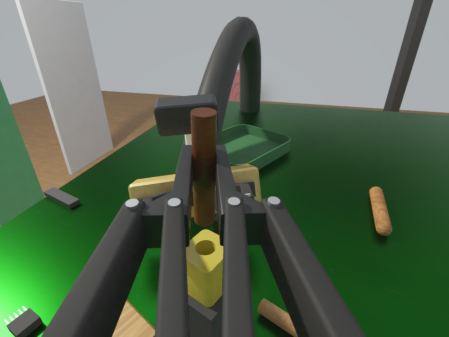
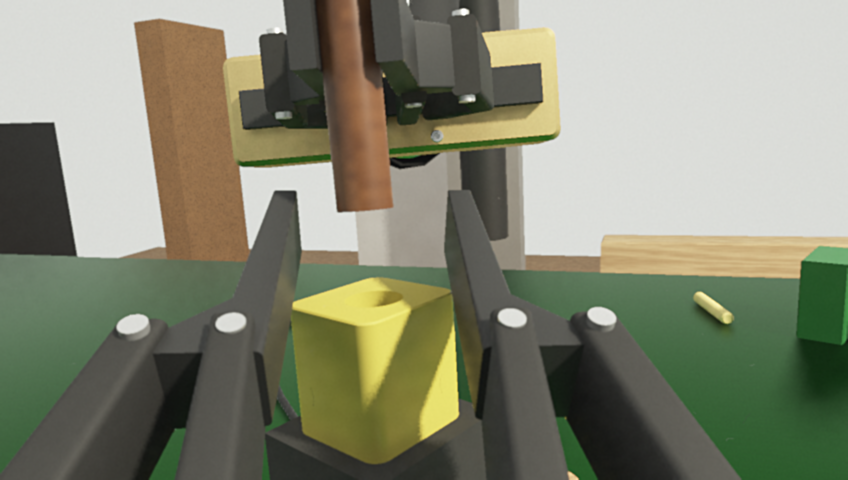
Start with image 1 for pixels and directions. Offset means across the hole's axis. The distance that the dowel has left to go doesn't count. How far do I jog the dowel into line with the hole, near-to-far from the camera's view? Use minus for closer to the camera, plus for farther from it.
-2.3 mm

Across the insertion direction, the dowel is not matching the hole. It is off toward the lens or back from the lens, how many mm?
Back from the lens, 2.3 mm.

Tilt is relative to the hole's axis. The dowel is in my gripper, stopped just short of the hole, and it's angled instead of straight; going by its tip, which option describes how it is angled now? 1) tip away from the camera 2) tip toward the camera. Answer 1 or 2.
1

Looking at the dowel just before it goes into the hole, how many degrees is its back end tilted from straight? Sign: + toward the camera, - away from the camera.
+5°

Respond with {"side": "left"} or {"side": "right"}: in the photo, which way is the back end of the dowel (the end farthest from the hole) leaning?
{"side": "right"}

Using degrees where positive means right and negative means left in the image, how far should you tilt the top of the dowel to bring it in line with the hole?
-2°
